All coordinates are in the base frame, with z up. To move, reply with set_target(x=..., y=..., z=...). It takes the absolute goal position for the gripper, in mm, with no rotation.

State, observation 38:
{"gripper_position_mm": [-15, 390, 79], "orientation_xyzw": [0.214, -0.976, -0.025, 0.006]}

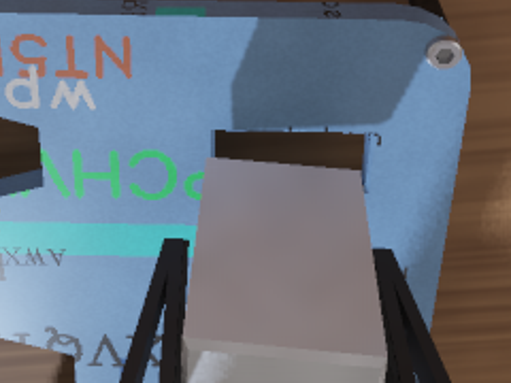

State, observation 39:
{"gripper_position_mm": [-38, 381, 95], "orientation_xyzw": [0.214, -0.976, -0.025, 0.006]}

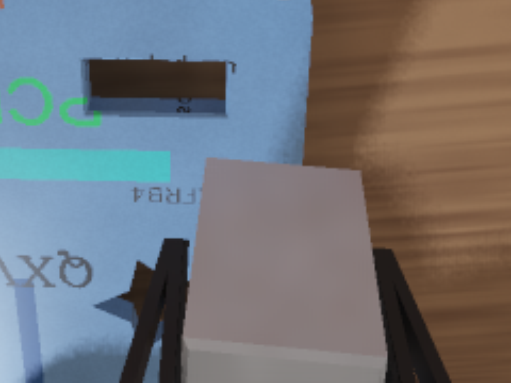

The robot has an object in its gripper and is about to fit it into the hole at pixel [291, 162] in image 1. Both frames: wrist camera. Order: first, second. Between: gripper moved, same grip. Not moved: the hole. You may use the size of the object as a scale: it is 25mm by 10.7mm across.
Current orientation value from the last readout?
[0.214, -0.976, -0.025, 0.006]
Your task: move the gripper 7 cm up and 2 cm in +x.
set_target(x=-18, y=381, z=165)
